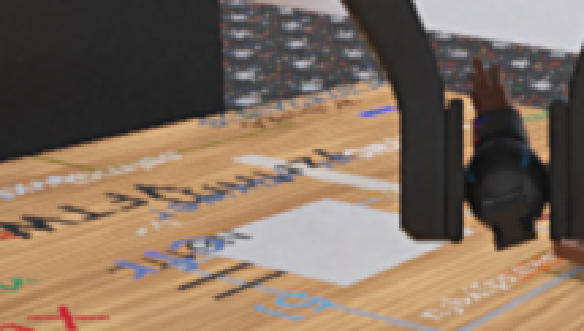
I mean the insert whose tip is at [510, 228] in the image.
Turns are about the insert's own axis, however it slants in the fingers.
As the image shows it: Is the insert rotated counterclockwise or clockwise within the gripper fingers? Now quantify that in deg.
19° counterclockwise

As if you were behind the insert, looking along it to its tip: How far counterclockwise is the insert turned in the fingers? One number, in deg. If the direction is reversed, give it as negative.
-19

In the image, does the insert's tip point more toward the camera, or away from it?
toward

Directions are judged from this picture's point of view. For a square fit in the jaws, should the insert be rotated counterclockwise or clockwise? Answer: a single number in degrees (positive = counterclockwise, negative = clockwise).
-19
